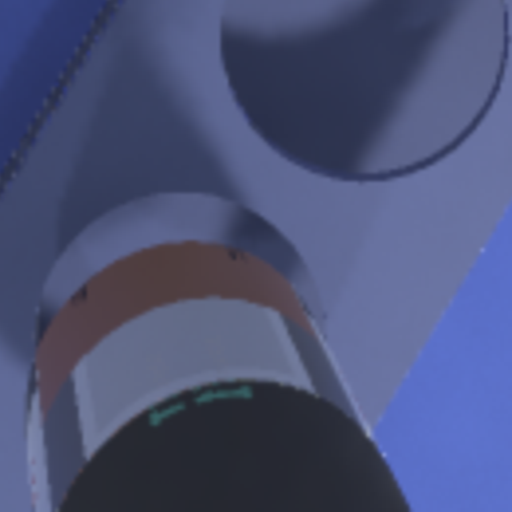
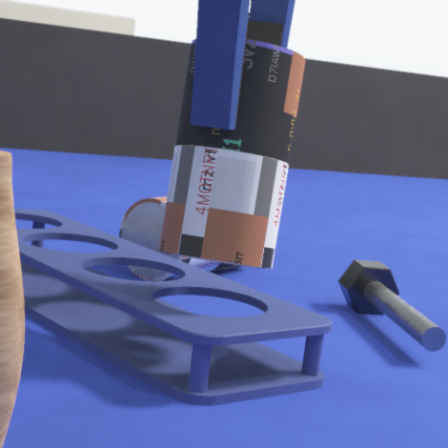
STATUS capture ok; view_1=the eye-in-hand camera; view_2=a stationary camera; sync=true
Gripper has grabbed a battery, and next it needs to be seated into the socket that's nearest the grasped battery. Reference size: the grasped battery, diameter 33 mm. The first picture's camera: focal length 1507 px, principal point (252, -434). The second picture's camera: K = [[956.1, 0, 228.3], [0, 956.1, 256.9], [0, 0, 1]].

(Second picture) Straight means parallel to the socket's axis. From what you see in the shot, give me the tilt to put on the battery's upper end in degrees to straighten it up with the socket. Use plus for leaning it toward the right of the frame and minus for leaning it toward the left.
-2°

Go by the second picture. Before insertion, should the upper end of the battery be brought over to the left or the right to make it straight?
left

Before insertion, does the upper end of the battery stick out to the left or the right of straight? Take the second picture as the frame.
right

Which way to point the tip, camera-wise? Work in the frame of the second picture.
Away from the camera.
